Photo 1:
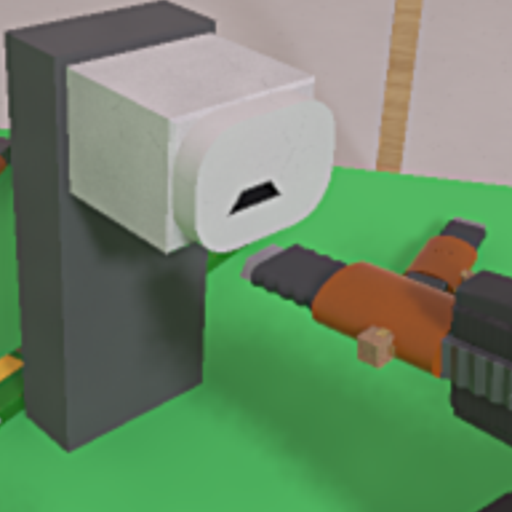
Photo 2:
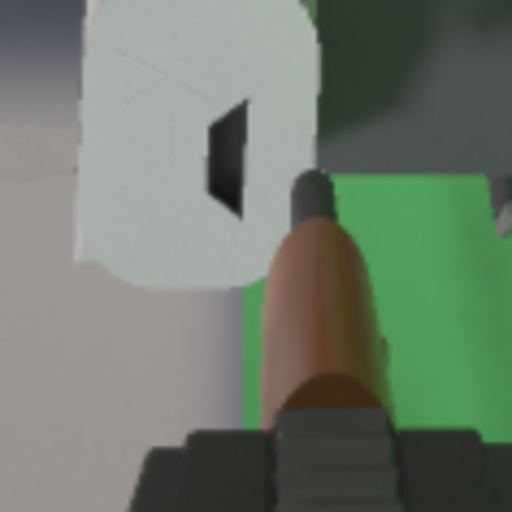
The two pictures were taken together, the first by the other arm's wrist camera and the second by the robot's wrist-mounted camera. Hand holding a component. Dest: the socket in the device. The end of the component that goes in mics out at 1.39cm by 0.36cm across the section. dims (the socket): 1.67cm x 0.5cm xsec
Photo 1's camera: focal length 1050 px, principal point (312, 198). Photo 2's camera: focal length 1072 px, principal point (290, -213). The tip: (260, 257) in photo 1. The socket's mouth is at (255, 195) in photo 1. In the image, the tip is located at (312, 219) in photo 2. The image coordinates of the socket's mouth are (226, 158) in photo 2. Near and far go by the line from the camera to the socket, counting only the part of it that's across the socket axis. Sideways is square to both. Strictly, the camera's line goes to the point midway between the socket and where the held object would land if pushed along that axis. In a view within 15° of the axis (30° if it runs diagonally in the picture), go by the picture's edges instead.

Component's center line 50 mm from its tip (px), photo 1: (438, 332)
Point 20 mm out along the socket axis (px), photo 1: (317, 228)
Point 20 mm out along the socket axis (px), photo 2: (235, 222)
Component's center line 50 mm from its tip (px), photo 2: (329, 455)
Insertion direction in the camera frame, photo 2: [-0.12, -0.04, 0.99]
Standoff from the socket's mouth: 7.7 mm
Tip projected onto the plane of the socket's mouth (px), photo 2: (304, 195)
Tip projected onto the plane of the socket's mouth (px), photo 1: (237, 244)

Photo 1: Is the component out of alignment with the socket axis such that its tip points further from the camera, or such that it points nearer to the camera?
Further

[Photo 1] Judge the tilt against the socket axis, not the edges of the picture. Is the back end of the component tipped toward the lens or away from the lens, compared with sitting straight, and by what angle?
Toward the lens, 3°

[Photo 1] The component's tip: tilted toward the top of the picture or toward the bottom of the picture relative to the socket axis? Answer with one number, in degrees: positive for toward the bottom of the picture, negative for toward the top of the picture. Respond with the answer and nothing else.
6

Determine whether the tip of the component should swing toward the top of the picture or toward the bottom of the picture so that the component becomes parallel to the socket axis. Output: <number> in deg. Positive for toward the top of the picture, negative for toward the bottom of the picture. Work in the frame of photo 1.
6

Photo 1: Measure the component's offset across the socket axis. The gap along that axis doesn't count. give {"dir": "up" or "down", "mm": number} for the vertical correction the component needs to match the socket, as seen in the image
{"dir": "up", "mm": 11.9}

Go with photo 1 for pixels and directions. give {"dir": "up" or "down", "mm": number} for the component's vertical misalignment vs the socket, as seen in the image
{"dir": "down", "mm": 11.9}

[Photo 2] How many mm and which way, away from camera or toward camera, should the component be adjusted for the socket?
7.9 mm toward the camera.

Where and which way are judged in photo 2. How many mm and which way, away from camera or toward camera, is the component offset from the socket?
7.9 mm away from the camera.
